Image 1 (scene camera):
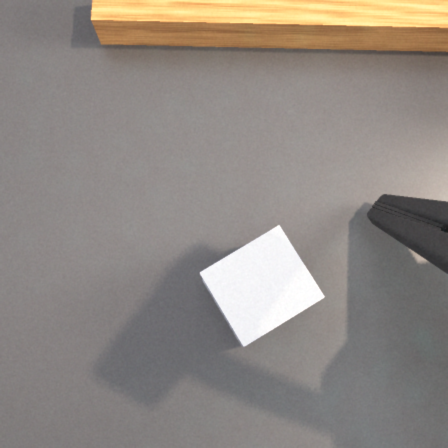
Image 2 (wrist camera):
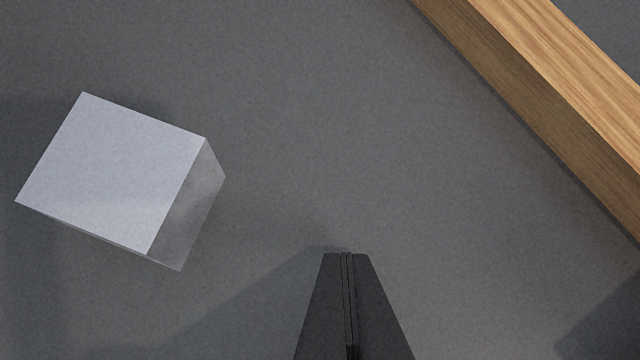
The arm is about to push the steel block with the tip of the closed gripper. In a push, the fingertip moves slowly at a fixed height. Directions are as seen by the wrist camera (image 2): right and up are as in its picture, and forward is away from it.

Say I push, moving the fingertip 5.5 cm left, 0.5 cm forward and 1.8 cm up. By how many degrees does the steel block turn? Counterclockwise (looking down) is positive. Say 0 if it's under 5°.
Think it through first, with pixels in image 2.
The push goes from (345, 260) to (166, 201).
In image 2, it goes mostly left.
The center of mass is at (134, 187). Projected to the push's height, it's at (144, 195).
The push's line passes through the center of mass.
Pushing left, through the center of mass, slides it with almost no turn.
Answer: 0

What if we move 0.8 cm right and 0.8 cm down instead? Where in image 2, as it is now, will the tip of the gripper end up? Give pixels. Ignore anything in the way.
(370, 289)
